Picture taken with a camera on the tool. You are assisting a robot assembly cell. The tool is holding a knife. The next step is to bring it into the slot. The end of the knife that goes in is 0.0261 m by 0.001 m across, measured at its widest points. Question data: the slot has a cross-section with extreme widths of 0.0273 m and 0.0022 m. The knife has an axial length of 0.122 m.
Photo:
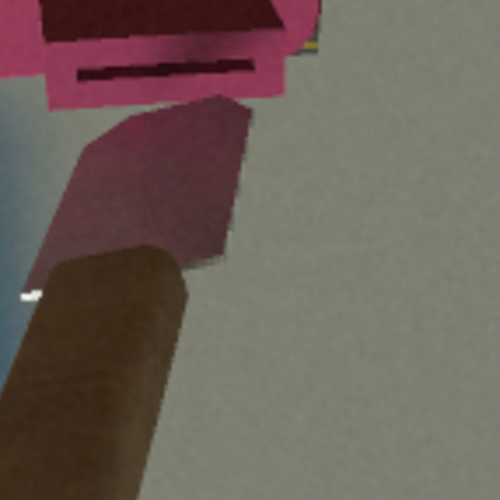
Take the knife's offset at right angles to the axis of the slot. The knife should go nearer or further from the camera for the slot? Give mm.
Nearer, 4 mm.
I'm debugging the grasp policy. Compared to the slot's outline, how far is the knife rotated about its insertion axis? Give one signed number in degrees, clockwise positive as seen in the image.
-18°
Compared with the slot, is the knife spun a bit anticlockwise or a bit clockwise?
anticlockwise
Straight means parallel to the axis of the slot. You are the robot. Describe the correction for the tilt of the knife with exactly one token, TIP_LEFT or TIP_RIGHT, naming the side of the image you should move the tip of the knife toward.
TIP_LEFT
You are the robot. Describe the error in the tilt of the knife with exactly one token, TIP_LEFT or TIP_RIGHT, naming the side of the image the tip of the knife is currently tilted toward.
TIP_RIGHT
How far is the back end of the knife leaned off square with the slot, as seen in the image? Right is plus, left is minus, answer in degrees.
-15°
